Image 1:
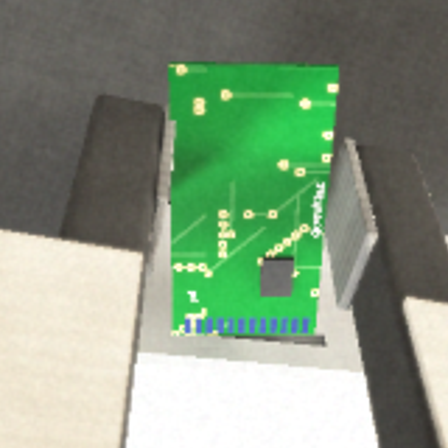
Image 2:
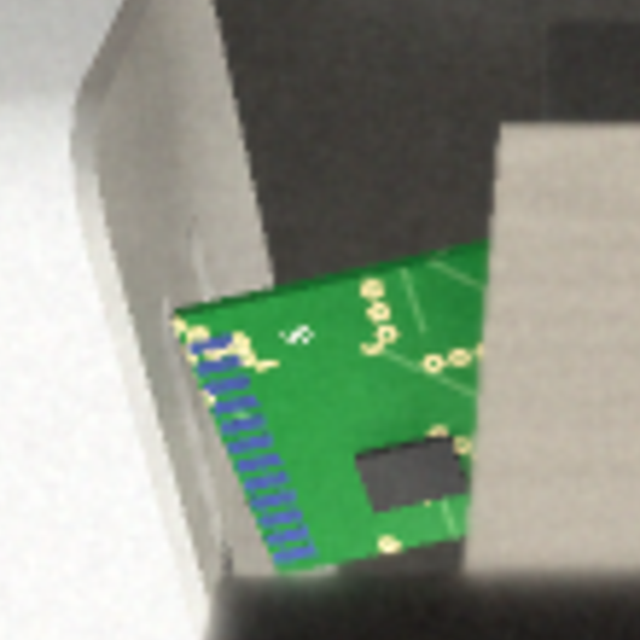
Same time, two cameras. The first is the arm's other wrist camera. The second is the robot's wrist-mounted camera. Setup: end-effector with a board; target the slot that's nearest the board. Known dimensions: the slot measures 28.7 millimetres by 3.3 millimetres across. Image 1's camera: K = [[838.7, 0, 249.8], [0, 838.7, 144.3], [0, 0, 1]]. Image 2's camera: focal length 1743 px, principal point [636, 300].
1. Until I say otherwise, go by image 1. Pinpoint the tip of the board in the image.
[243, 331]
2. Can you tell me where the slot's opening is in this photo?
[254, 333]
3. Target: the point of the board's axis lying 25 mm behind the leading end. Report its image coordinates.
[248, 222]
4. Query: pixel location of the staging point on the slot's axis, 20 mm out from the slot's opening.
[271, 253]
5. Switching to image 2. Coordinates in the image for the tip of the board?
[227, 448]
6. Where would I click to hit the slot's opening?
[198, 452]
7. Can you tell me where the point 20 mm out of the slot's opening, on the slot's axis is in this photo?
[433, 430]
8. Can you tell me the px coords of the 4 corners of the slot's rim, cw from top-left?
[164, 299], [234, 568], [228, 592], [157, 321]
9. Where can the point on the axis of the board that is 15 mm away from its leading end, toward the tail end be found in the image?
[405, 409]
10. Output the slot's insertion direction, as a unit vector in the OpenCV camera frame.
[-1.00, 0.09, -0.01]
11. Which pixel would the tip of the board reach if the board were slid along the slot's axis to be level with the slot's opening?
[184, 452]
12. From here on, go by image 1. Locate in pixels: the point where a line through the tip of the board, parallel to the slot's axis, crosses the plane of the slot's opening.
[241, 345]
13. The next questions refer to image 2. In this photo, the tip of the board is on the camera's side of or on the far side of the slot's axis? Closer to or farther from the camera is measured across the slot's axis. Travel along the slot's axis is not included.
camera's side
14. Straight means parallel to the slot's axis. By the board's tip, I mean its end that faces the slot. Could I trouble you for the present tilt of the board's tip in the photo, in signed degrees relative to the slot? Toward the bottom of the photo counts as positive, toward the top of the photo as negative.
+7.1°
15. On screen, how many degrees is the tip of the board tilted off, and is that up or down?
7.1°, down
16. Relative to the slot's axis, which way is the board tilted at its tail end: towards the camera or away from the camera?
towards
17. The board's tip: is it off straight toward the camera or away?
Away, by 2.5°.
